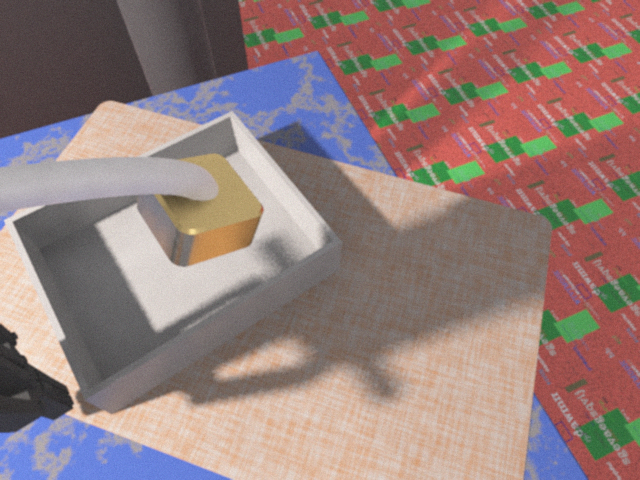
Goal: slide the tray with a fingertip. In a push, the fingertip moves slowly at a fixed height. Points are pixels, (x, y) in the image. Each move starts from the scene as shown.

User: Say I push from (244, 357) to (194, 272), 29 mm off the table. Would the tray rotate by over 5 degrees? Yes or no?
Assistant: No

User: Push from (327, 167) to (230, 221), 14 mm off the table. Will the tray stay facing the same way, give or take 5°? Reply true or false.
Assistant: true

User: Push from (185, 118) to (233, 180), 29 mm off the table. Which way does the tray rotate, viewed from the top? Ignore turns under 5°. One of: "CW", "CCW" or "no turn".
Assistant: CW

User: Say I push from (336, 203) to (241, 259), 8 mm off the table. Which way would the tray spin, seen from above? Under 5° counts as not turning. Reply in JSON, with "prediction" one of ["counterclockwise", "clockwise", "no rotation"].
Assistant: {"prediction": "clockwise"}

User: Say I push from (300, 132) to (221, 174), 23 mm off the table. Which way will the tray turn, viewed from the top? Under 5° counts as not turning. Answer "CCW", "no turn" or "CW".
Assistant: CCW

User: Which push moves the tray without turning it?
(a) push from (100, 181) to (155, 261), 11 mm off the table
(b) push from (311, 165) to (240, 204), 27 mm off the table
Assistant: (b)

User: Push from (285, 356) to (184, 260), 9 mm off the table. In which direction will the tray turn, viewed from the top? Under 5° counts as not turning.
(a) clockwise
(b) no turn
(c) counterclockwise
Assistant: b

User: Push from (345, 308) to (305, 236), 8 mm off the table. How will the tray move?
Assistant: It slides, and turns counterclockwise by about 15° (seen from above).

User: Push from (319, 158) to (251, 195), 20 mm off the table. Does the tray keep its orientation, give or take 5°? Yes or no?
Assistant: Yes
